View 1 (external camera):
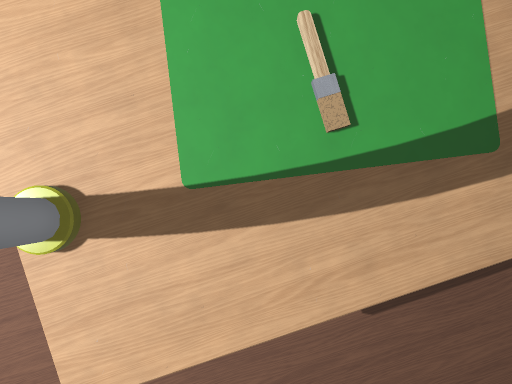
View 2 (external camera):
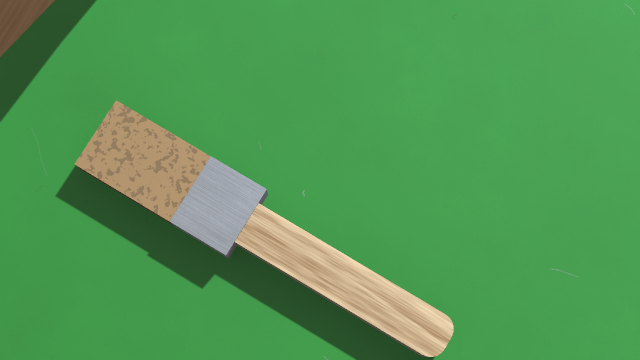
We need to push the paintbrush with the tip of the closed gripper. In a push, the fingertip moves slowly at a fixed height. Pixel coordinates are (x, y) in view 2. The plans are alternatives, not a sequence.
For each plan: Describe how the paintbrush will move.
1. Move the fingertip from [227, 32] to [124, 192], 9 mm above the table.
It slides, and turns counterclockwise by about 25° (seen from above).
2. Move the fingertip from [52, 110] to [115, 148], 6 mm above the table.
It slides along with almost no turn.
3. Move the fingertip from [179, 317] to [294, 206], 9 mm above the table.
It slides, and turns counterclockwise by about 10° (seen from above).
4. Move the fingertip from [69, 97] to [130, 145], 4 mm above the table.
It slides along with almost no turn.
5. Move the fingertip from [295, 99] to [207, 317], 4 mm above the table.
It slides, and turns counterclockwise by about 40° (seen from above).
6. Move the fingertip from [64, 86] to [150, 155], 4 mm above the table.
It slides along with almost no turn.
